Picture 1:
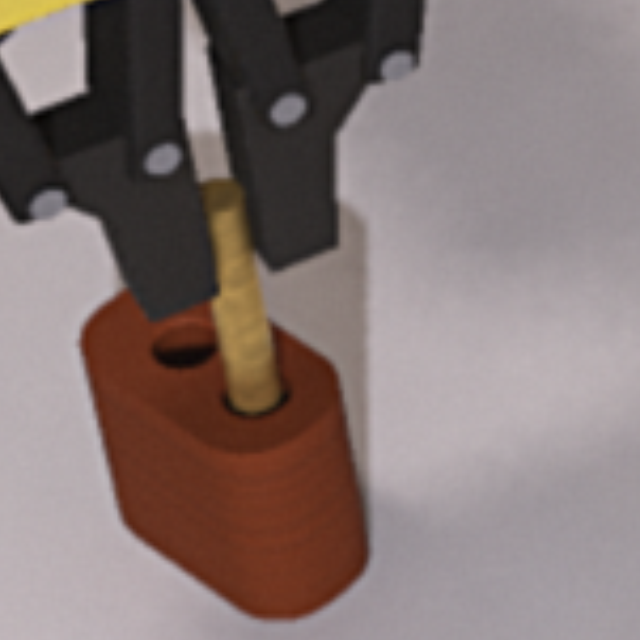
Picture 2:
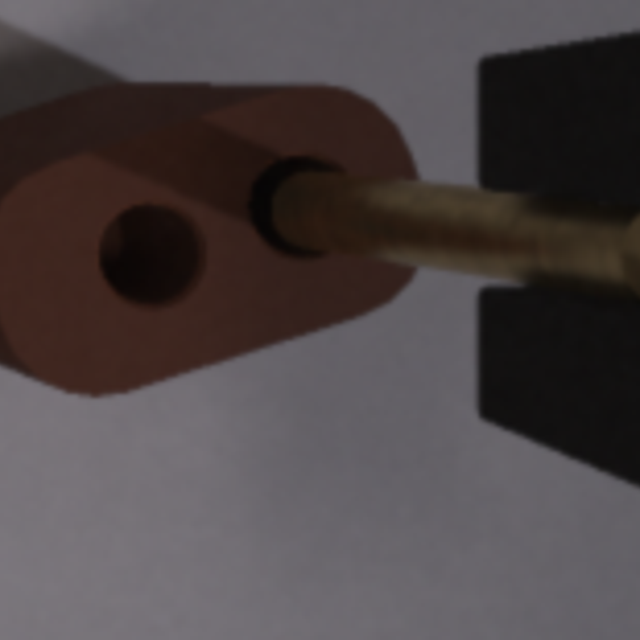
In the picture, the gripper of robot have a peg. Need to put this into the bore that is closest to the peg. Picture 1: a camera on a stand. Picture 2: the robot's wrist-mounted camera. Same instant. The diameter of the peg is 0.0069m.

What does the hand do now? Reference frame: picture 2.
It's lined up and straight, so push it straight in.
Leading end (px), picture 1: (255, 393)
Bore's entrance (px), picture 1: (256, 391)
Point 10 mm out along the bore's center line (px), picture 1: (245, 338)
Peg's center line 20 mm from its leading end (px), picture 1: (234, 287)
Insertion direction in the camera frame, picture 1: [0.00, 0.72, 0.69]
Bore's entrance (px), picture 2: (302, 205)
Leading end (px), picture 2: (310, 209)
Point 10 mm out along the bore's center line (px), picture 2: (380, 215)
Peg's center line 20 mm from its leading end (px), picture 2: (481, 231)
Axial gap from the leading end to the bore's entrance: 0.2 mm
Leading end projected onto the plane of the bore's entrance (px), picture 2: (309, 209)
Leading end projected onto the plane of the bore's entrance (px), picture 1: (255, 394)
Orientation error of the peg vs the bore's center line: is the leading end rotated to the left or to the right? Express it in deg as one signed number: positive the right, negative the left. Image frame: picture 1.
0
